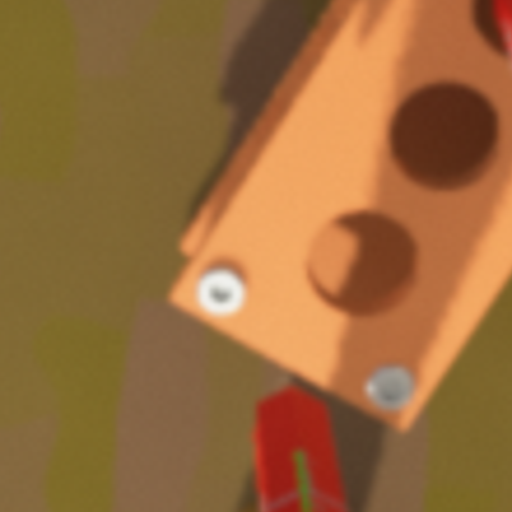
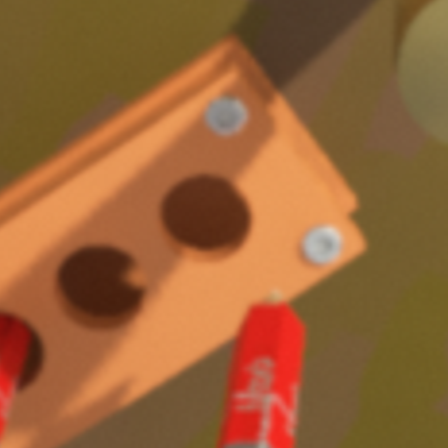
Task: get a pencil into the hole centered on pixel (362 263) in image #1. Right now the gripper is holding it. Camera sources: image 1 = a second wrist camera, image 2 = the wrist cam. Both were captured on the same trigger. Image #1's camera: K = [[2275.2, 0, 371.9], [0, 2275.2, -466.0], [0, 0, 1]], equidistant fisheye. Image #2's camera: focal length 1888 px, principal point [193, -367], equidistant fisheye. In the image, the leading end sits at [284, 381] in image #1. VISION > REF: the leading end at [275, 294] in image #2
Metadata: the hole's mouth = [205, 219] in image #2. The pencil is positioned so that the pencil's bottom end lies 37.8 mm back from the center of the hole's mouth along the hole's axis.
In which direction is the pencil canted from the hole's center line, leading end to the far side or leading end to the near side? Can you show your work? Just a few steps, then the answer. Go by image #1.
If it were straight, the pencil would be seen about 21° from end-on
It's seen about 19° from end-on
Its tail end leans 21 - 19 = 2° to the near side, so its leading end points to the far side
Final answer: far side
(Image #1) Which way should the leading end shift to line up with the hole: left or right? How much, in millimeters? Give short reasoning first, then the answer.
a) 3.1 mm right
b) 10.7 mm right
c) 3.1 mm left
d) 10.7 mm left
Leading end at [284, 381], hole at [362, 263]
Gap along the axis ≈ 37.8 mm
Pushed straight in, it lands at [288, 290]
Its miss has a component of 73.9 px left
Scale that way ≈ 6.91 px/mm
Offset = 73.9 / 6.91 = 10.7 mm
Final answer: b
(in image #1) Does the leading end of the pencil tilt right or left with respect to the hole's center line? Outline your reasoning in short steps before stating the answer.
Leading end at [284, 381]
30 mm back along its center line: [296, 464]
If it were straight, that would be at [280, 471]
The difference has a component of 16.1 px right
At about 8.6 px/mm, that's 16.1 / 8.6 = 1.9 mm
Its tail end leans asin(1.9 / 30) = 4° that way, so its leading end points left
Final answer: left
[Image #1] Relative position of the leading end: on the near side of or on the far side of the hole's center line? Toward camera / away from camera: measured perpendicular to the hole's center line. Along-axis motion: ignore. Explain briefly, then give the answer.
Image #1: leading end at [284, 381], hole at [362, 263]
Image #2: leading end at [275, 294], hole at [205, 219]
Let g be the gap along the axis, d the offset away from image #1's camera, and s the offset to the right in image #1
s ≈ -10.7 mm
In image #1 it looks 15.1 mm out along the axis: 0.31 g + 0.95 d + 0.05 s = 15.1
In image #2 it looks 11.3 mm out along the axis: 0.31 g - 0.89 d - 0.33 s = 11.3
Solving: g = 37.3 mm, d = 4.3 mm
Final answer: far side
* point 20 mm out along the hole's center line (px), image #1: [365, 308]
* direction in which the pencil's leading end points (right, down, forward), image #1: [-0.08, 0.04, 1.00]
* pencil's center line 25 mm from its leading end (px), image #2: [267, 353]
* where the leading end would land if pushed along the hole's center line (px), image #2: [271, 220]
